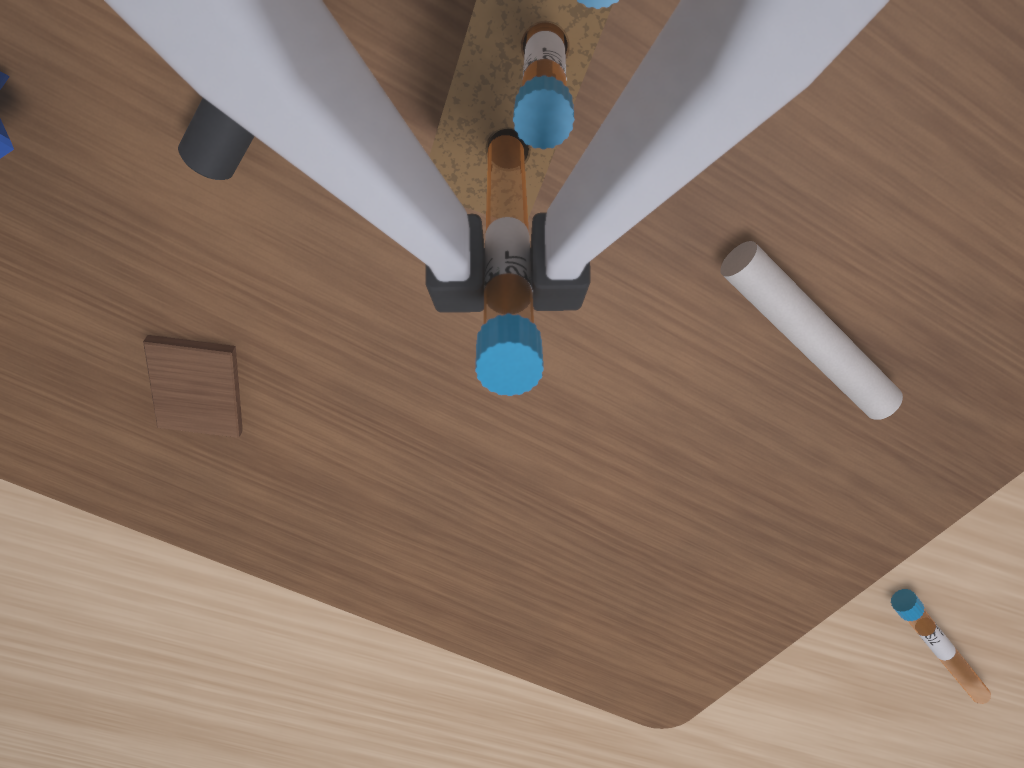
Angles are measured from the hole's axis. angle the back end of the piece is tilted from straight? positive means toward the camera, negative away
-2°

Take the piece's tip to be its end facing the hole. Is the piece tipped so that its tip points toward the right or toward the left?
Its tip points toward the left.
